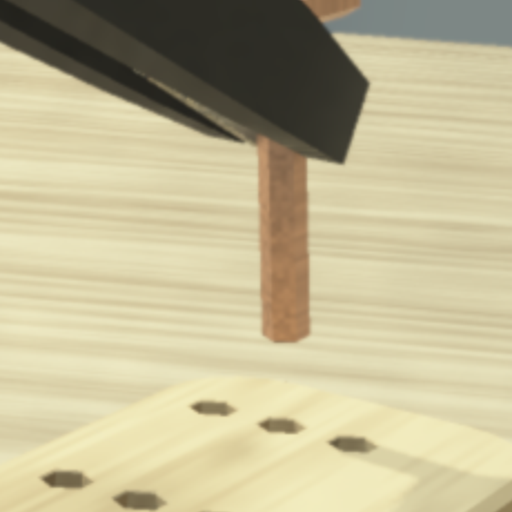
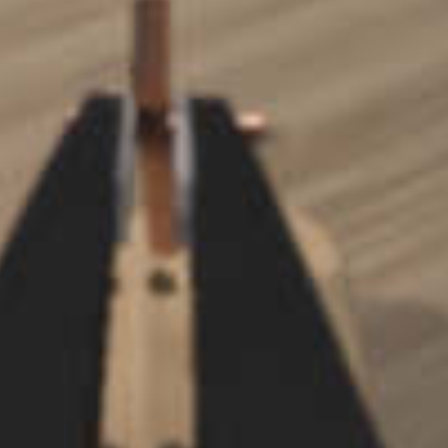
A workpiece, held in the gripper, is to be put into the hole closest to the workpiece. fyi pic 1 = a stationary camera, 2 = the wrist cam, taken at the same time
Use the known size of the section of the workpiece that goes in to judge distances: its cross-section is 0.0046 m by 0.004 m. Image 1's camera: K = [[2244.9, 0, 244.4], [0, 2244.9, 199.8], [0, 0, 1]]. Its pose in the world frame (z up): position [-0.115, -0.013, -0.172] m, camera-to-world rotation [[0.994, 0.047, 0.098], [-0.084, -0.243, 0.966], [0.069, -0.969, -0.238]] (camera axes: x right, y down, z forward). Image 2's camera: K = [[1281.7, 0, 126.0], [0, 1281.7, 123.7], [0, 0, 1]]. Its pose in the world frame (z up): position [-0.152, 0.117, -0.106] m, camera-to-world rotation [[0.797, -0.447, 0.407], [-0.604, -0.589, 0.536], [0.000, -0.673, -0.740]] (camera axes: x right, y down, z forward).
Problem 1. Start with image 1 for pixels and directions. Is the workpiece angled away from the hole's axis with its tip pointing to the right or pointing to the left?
right
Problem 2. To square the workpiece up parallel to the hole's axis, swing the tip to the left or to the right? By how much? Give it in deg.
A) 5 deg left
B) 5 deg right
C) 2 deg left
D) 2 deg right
A
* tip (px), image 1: x=286, y=337
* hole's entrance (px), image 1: x=282, y=425
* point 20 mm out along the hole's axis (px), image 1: x=297, y=225
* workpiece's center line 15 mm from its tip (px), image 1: x=282, y=184
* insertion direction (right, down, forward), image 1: [-0.07, 0.97, 0.24]
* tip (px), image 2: x=166, y=244
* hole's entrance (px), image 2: x=163, y=282
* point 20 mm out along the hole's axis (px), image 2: x=167, y=185
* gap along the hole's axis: 9.1 mm
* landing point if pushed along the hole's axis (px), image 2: x=164, y=286
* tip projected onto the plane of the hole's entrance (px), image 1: x=279, y=427
